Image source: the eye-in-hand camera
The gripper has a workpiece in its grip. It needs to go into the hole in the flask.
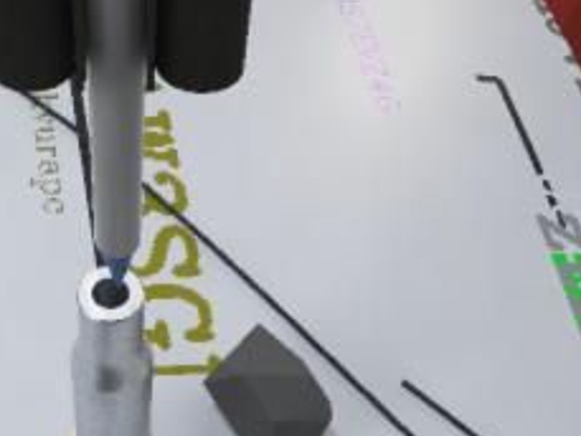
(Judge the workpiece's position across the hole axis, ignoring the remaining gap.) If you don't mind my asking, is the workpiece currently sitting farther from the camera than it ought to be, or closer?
closer
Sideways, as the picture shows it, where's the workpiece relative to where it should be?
Too far right
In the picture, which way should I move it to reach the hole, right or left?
left
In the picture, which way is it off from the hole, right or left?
right
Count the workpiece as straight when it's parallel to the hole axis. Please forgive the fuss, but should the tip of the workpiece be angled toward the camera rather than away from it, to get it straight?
Yes
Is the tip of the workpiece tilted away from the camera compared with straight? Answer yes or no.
yes
